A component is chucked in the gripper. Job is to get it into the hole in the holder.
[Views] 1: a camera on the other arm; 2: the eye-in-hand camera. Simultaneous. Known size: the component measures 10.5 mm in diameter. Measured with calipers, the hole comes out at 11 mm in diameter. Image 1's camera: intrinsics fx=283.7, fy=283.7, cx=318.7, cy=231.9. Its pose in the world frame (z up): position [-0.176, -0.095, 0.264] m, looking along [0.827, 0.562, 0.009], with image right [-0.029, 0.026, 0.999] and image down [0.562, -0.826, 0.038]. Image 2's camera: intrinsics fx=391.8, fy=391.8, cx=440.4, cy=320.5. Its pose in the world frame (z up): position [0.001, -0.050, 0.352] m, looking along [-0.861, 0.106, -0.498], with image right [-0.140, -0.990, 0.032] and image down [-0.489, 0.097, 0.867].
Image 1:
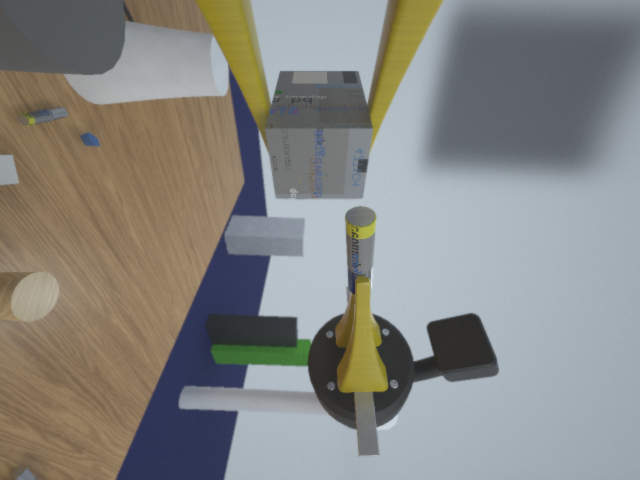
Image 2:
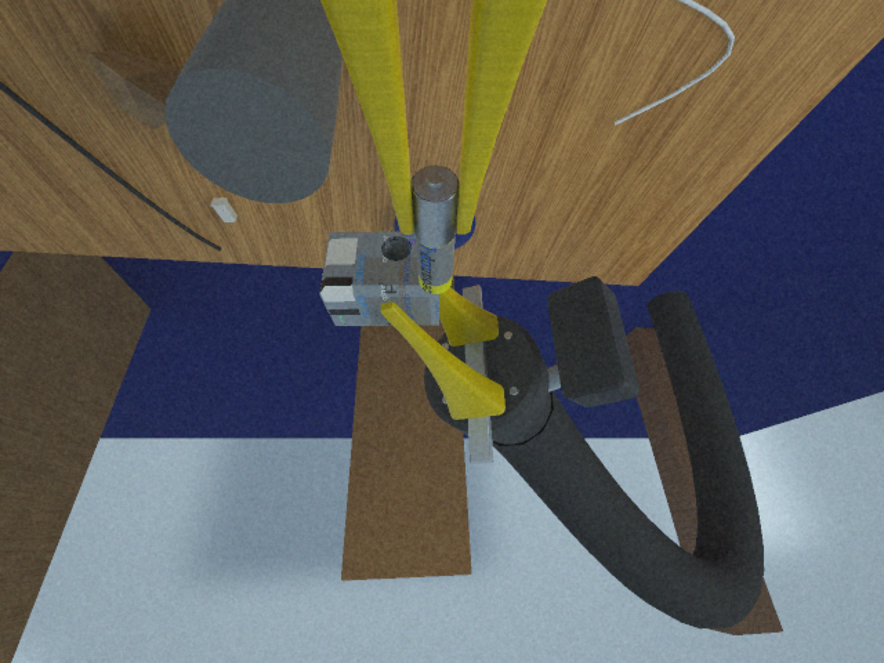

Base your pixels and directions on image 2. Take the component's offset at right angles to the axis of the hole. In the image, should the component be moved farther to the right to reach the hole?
No

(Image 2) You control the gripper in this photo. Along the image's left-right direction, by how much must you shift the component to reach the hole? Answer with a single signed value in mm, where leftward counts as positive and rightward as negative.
+12.0 mm
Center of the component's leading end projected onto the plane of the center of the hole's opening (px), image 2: (435, 291)
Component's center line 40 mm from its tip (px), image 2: (435, 195)
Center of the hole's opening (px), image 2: (396, 248)
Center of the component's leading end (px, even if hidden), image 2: (435, 280)

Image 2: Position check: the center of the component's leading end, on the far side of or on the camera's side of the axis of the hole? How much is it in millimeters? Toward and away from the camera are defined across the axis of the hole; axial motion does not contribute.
Camera's side, 19.4 mm
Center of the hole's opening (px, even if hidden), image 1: (307, 175)
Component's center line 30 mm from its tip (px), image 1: (360, 267)
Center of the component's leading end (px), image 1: (360, 215)

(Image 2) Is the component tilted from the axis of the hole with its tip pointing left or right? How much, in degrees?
0°

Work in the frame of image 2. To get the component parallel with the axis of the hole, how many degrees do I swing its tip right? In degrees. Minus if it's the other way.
0
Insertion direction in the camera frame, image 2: [0.00, 0.47, 0.88]
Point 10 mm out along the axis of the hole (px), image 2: (393, 229)
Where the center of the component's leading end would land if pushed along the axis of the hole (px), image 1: (362, 201)

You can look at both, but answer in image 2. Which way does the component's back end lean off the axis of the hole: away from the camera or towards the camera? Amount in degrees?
Towards, 6°
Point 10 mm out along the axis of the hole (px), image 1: (308, 196)
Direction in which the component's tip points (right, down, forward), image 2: [-0.01, 0.38, 0.92]
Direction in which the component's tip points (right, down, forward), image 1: [-0.10, -0.68, -0.73]
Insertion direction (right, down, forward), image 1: [0.00, -0.67, -0.74]
